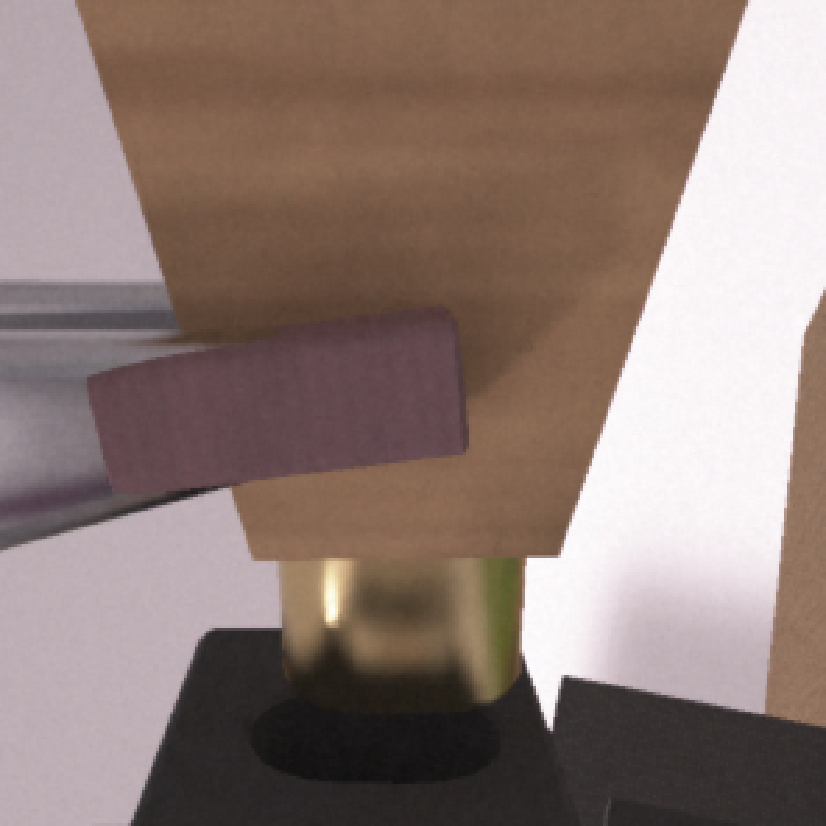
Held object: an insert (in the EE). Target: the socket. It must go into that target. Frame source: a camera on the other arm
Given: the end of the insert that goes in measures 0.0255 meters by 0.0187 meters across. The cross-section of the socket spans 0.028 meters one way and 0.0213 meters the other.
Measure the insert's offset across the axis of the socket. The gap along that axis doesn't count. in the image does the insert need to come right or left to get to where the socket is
left
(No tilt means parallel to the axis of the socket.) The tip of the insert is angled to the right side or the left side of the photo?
It is angled to the right side.
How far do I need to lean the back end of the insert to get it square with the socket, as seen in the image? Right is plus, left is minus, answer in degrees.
2°
